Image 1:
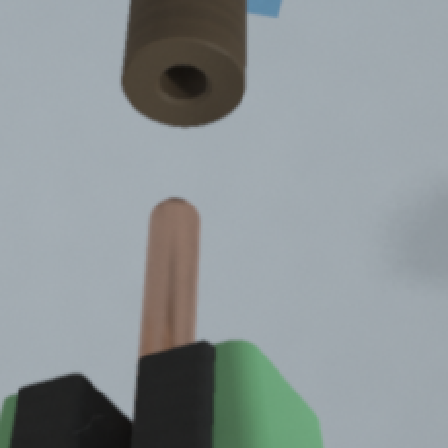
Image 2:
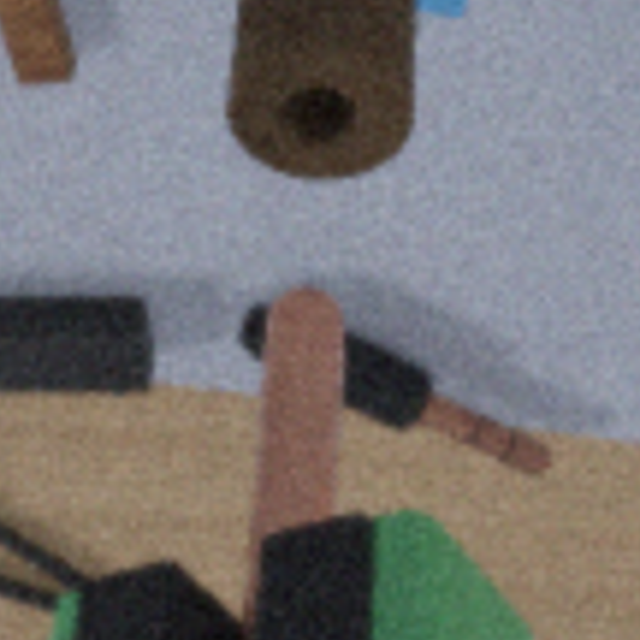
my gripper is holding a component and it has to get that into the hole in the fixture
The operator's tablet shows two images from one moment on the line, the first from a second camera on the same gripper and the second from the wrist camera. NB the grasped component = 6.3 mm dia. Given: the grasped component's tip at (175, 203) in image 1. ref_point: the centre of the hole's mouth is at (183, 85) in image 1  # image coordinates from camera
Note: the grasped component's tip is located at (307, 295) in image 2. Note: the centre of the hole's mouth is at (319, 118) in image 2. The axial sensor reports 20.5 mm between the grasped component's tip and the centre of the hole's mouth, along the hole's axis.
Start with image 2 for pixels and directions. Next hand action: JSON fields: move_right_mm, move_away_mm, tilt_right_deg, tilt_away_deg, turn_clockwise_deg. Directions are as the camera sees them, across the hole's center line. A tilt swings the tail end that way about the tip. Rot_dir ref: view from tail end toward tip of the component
{"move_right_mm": 0.0, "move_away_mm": -0.1, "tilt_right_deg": 0, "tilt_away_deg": 0, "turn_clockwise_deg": 0}
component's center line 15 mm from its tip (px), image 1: (169, 304)
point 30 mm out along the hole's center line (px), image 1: (172, 265)
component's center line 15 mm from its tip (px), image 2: (297, 446)
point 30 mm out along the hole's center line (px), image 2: (301, 387)
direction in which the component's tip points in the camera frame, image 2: [0.10, -0.73, 0.68]
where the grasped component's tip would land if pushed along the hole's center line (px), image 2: (319, 119)
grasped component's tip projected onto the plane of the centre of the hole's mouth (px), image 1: (183, 85)

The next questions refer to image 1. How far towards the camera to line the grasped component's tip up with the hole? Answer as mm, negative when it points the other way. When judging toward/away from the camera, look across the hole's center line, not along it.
-0.1

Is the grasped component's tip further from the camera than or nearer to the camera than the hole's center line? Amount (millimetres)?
0.1 mm nearer
